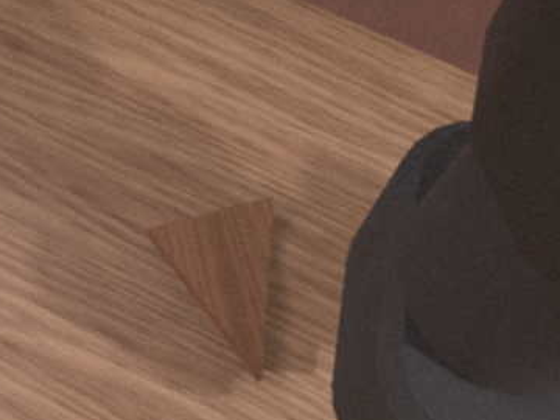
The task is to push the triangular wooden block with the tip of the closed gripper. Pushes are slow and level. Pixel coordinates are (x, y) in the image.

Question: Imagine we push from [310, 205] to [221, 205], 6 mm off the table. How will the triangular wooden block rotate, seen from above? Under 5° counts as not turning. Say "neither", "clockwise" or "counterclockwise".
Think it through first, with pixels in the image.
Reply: In the image, it goes mostly left.
The center of mass is at [226, 270].
The push's line passes above the center of mass.
Pushing left, above the center of mass, turns it counterclockwise.
Answer: counterclockwise
